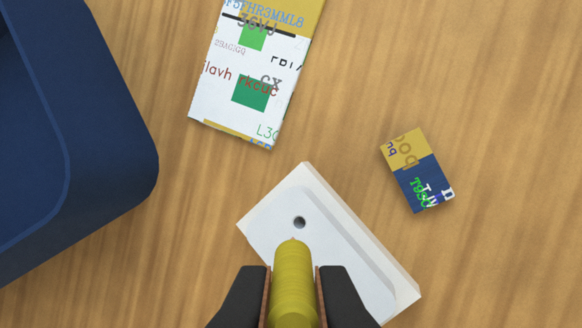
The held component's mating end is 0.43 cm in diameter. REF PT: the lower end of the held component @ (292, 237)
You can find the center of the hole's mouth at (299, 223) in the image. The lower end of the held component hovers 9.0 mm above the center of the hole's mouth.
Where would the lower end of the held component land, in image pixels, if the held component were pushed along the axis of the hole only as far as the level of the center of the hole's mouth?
(298, 232)

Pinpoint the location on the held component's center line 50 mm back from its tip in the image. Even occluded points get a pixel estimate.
(292, 319)

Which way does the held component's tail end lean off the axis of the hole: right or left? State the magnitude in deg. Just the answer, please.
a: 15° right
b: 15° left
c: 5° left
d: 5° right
a

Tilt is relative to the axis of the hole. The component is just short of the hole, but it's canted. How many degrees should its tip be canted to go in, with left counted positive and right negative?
-15°

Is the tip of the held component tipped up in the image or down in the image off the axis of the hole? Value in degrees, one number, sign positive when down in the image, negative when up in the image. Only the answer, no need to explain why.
-9

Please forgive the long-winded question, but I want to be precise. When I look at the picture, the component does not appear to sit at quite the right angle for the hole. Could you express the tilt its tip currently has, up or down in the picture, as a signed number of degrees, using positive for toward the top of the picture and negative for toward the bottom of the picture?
+9°

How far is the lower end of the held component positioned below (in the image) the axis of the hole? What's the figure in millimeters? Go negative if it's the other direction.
4

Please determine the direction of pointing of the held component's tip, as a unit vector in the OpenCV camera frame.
[0.00, -0.19, 0.98]

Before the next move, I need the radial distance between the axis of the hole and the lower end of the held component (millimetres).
4 mm
